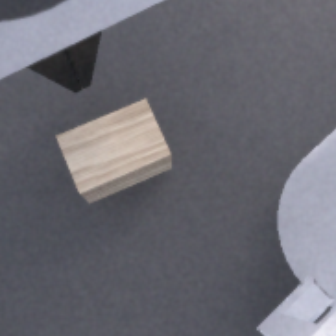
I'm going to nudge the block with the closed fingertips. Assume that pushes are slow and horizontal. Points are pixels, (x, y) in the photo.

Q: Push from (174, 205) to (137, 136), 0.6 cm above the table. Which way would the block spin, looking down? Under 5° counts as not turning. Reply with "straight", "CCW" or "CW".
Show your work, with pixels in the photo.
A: In the photo, it goes mostly up.
The center of mass is at (116, 153). Projected to the push's height, it's at (118, 157).
The push's line passes right of the center of mass.
Pushing up, right of the center of mass, turns it counterclockwise.
Answer: CCW
